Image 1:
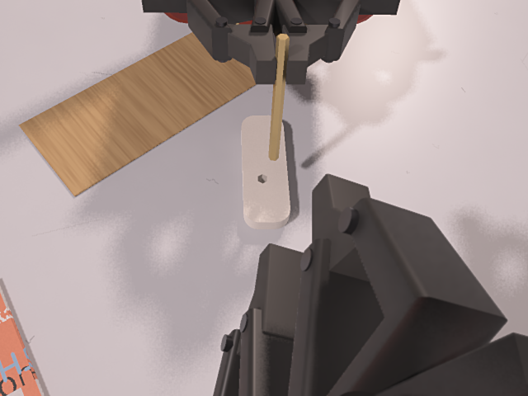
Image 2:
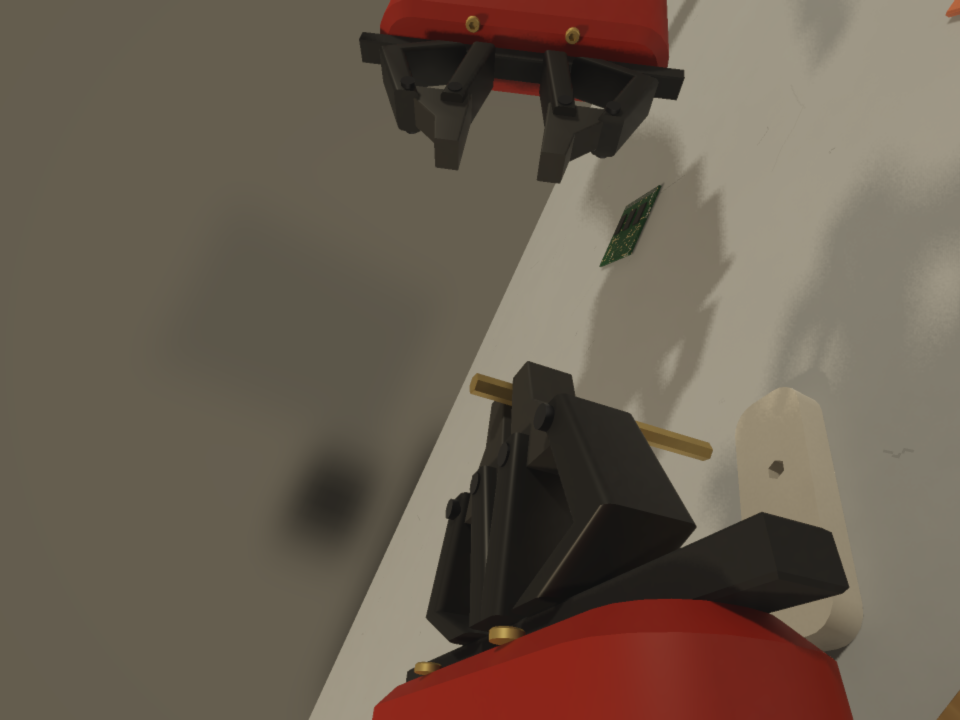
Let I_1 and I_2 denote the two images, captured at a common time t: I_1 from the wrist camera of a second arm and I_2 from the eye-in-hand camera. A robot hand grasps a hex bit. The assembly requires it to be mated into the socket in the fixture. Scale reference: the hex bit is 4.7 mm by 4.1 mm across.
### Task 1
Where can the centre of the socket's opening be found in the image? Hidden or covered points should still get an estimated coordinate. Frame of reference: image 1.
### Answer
(262,178)

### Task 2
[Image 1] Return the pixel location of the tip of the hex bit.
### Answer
(273,157)

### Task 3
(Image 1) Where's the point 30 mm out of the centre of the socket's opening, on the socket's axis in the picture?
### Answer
(266,141)

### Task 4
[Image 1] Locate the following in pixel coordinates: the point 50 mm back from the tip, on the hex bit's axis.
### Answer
(281,63)

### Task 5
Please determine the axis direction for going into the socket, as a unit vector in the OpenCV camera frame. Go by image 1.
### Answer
[-0.05, 0.50, 0.87]

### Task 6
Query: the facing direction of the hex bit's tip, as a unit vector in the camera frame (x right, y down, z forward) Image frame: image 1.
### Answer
[-0.04, 0.64, 0.76]

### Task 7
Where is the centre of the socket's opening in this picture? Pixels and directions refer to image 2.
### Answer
(776,469)

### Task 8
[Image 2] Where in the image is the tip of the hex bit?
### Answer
(707,452)

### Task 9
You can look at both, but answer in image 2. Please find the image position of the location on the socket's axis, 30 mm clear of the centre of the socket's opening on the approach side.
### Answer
(670,419)

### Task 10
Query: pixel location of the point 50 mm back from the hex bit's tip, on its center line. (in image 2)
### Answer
(520,397)

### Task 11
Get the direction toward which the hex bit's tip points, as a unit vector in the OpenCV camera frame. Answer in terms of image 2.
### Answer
[0.92, 0.28, 0.26]

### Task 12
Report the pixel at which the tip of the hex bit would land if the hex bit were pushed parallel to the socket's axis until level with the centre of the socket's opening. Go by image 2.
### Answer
(763,478)

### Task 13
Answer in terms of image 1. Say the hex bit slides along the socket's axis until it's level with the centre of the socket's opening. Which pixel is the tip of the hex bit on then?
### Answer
(271,177)

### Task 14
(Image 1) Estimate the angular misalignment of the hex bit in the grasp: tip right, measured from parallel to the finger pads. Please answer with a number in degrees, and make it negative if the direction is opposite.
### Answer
0

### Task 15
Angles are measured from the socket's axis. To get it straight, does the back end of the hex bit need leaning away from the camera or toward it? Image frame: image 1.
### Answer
Toward the camera

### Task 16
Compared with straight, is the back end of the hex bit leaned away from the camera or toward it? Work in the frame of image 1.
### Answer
Away from the camera

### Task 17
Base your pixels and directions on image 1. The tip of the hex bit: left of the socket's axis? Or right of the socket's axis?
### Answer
right

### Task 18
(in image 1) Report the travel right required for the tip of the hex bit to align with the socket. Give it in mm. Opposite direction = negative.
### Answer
-4.0

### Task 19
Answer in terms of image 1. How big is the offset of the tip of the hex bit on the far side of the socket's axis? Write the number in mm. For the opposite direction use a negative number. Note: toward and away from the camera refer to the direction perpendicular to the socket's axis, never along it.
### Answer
1.3

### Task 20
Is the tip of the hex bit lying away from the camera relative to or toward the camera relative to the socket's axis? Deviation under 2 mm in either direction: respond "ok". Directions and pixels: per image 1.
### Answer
ok

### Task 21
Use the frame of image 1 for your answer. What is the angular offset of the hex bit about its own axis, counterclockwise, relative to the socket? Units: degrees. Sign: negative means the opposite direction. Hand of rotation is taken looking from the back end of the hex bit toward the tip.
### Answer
18

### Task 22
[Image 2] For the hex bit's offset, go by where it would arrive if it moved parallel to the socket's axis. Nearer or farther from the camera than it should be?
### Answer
farther

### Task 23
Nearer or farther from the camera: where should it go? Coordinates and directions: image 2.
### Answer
nearer

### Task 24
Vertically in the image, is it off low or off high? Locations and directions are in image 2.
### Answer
Low

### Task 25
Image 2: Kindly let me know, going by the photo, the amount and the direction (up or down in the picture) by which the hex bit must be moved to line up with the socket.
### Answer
Up, 3.4 mm
